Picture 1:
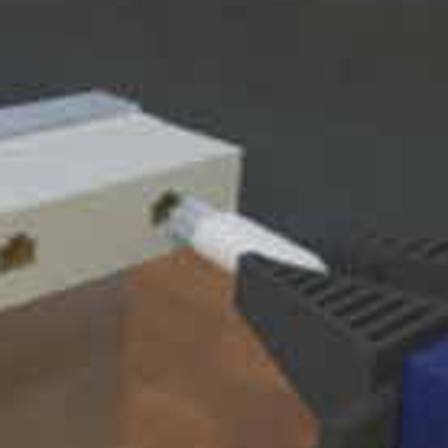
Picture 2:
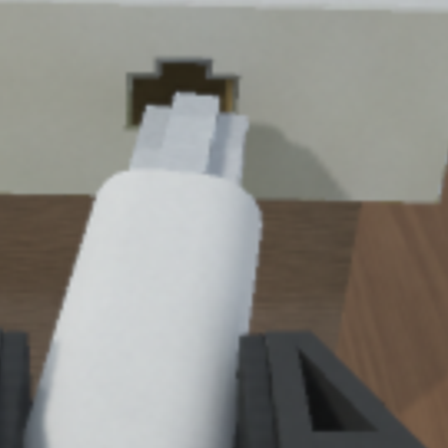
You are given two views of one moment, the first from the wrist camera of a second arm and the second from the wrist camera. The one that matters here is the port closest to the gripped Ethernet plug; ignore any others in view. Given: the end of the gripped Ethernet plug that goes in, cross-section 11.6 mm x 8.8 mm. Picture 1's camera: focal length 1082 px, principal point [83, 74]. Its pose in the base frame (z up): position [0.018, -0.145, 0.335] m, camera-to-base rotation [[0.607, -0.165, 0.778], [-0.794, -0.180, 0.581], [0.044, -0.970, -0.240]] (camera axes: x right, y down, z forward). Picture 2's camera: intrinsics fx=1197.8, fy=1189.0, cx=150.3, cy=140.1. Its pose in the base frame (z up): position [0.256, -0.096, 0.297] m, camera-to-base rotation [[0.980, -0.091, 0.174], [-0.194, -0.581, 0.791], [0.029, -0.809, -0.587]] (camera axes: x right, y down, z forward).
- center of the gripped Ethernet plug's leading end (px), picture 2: [196, 132]

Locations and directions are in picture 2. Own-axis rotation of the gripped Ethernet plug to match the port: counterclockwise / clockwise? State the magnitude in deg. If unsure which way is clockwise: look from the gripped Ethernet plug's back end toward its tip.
1° clockwise
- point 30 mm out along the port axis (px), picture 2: [188, 269]
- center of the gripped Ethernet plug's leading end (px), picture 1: [184, 215]
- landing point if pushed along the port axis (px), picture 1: [170, 209]
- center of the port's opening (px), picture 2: [181, 102]
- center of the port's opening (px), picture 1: [166, 210]
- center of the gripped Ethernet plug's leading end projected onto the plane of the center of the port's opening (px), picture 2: [194, 102]
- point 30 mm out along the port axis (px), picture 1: [242, 242]
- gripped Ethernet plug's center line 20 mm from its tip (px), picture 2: [171, 244]

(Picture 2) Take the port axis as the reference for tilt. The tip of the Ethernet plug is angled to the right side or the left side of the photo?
It is angled to the right side.
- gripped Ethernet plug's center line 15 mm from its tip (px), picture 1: [216, 233]

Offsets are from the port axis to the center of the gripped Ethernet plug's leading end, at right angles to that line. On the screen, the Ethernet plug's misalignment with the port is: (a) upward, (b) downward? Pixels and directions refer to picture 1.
(a) upward

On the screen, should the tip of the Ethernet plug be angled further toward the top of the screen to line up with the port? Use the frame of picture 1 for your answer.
No
